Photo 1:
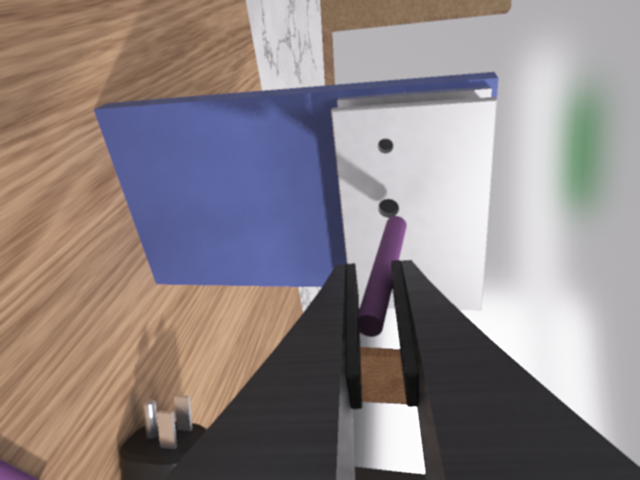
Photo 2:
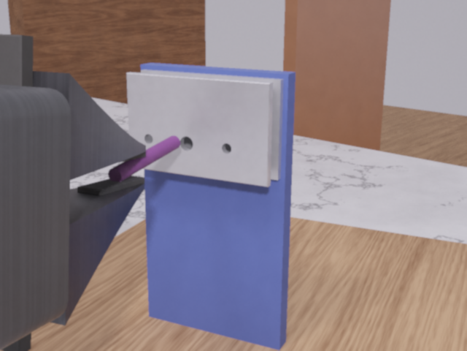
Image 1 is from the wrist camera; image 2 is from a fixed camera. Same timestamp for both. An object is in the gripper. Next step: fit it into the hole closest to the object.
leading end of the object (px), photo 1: (396, 225)
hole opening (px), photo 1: (388, 208)
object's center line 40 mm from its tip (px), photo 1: (374, 305)
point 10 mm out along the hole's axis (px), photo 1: (386, 222)
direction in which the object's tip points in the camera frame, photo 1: [0.27, -0.51, 0.82]
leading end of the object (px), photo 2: (174, 142)
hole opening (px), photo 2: (186, 143)
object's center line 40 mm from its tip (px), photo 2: (125, 169)
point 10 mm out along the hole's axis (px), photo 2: (175, 148)
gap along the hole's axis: 11.4 mm
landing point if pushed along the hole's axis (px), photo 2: (186, 137)
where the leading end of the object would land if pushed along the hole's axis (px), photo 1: (397, 208)
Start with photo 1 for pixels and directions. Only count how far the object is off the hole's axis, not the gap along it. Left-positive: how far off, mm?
-3.1 mm
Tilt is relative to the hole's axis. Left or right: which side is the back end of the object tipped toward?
Left
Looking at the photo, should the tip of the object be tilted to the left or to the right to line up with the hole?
To the left.
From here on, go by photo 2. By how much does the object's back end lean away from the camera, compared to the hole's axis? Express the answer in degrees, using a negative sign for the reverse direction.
+2
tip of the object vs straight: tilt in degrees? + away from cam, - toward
-2°
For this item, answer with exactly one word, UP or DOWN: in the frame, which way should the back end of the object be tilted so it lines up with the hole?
UP
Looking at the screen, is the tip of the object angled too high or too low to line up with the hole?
Too high
